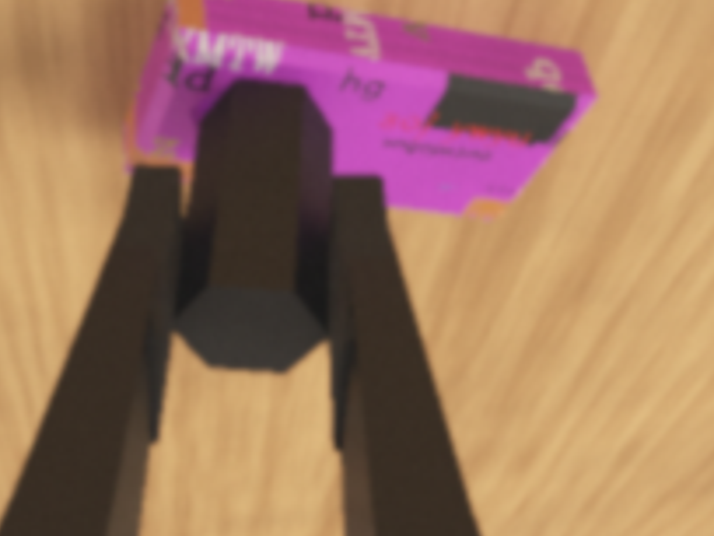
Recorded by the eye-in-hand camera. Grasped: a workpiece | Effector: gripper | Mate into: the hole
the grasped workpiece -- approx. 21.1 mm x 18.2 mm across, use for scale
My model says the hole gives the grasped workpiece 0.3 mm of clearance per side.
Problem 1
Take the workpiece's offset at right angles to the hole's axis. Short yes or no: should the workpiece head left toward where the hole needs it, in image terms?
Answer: Yes

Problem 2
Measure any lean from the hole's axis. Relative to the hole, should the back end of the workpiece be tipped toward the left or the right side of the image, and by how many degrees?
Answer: Toward the right side, 8 degrees

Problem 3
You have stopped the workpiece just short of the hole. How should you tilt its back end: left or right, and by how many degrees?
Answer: Right, 8°

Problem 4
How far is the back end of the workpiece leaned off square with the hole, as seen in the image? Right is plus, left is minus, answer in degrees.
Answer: -8°

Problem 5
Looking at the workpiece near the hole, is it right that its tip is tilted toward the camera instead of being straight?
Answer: No

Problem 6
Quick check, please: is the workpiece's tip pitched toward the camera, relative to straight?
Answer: No

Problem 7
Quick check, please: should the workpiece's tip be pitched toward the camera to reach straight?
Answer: Yes

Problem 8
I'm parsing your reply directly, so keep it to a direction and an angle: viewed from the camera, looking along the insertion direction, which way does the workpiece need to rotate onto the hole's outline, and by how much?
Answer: clockwise 16°

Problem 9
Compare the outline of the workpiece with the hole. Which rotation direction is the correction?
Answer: Clockwise
